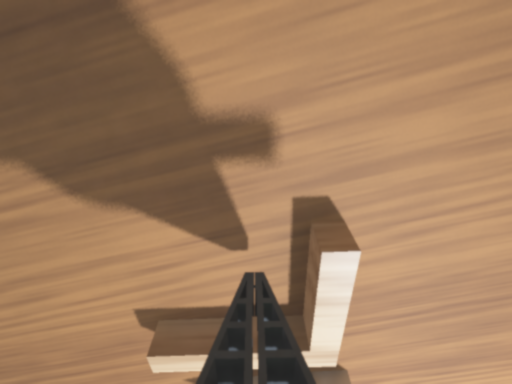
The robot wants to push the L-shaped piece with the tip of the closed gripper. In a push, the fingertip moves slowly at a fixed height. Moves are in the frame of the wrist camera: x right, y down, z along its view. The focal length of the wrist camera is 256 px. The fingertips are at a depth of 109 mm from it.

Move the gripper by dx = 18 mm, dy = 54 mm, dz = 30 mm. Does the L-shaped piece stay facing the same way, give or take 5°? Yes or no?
Yes

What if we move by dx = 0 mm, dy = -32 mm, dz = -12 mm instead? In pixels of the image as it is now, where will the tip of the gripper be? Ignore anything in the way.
(254, 204)
